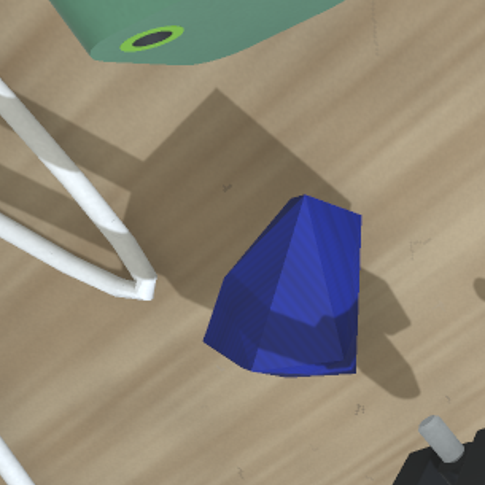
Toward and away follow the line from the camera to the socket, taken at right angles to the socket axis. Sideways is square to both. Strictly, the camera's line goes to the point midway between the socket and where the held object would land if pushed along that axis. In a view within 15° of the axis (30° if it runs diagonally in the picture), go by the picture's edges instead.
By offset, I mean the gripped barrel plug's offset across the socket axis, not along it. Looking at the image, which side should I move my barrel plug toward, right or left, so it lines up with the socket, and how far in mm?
Left, 2.7 mm
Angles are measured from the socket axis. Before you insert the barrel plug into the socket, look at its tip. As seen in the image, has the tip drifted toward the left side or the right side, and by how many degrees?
The left side, 6 degrees
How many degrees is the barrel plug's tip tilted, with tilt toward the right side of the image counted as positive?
-6°
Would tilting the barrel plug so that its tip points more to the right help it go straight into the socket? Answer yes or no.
yes
